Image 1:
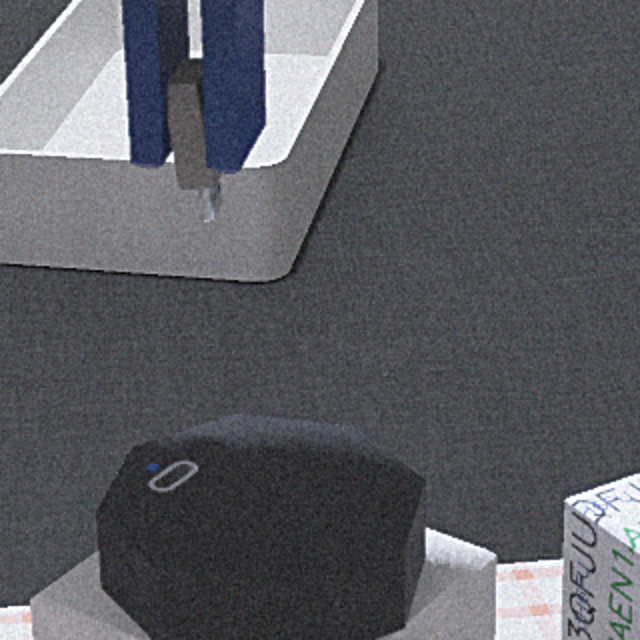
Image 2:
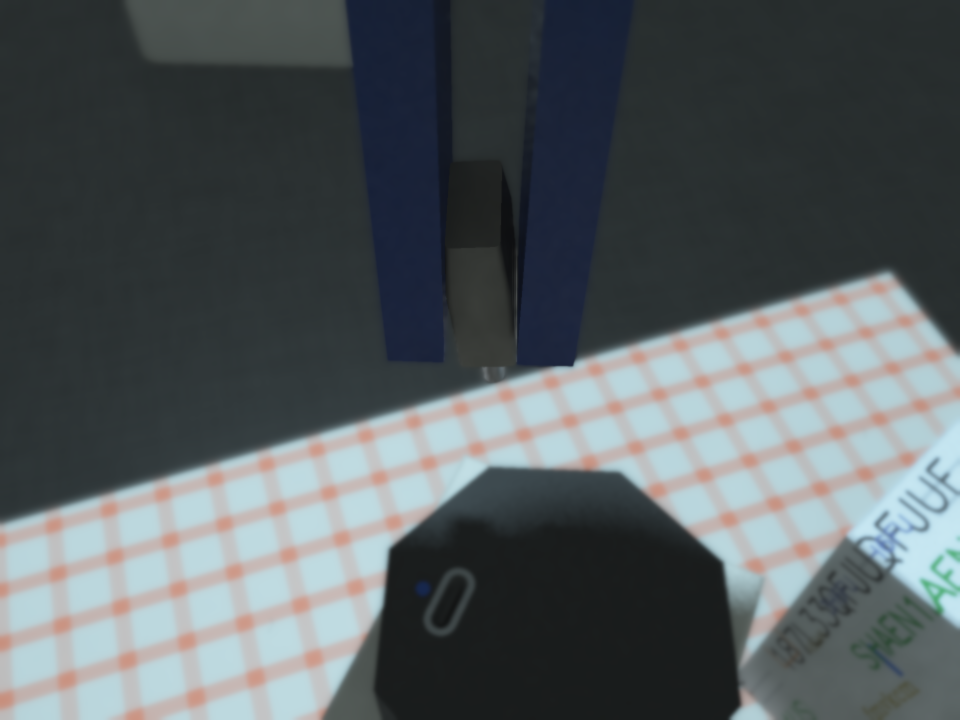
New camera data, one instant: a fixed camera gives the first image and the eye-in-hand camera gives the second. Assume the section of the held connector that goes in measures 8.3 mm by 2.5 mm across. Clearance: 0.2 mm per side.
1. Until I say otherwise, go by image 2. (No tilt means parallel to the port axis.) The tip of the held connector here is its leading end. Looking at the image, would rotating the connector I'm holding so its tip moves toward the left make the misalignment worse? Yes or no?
No

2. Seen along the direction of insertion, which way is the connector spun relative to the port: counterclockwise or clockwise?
It's spun counterclockwise.

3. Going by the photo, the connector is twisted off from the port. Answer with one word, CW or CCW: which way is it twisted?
CCW

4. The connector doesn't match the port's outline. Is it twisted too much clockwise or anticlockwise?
anticlockwise

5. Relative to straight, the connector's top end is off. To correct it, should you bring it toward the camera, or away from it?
away

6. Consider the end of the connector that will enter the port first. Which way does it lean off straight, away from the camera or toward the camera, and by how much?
Away from the camera, 3.1°

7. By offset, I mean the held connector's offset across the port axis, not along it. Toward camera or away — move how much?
12 mm toward the camera.

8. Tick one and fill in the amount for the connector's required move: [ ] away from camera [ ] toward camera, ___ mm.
Toward camera, 12 mm

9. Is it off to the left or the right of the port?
right

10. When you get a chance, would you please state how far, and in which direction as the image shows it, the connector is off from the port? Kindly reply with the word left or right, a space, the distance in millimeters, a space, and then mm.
right 6 mm
